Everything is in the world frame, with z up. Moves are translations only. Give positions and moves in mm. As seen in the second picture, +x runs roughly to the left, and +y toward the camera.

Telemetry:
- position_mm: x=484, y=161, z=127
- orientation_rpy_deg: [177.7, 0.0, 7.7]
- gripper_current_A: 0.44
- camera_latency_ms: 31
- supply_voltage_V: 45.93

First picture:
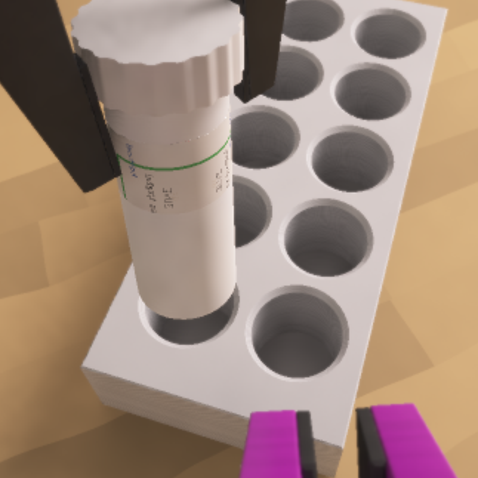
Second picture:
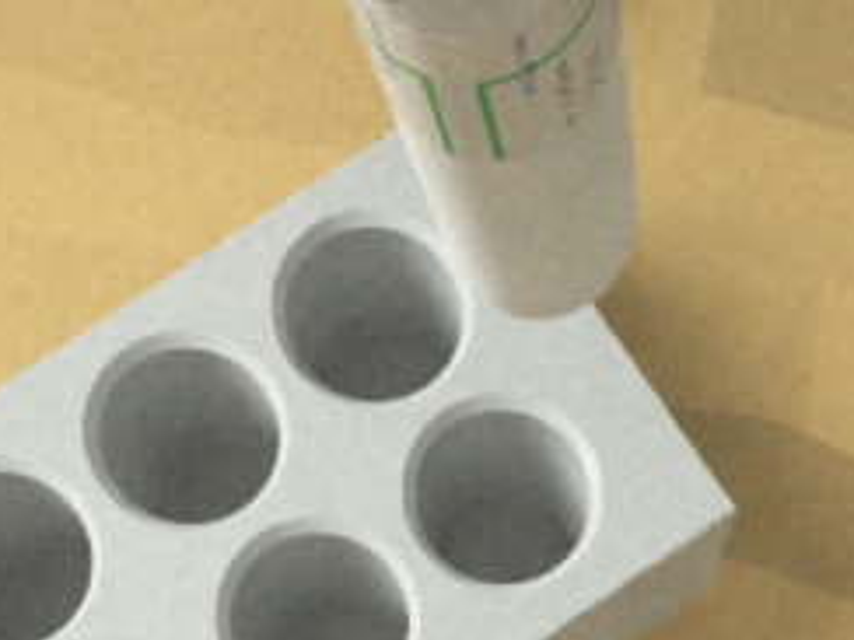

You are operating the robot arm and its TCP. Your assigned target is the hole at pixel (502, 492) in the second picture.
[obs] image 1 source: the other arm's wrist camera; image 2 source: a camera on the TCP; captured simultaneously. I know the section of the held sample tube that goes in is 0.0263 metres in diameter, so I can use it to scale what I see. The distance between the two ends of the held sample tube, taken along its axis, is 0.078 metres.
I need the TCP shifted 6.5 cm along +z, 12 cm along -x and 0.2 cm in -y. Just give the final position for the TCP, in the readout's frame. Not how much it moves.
x=364, y=159, z=192
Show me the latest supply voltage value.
45.93 V
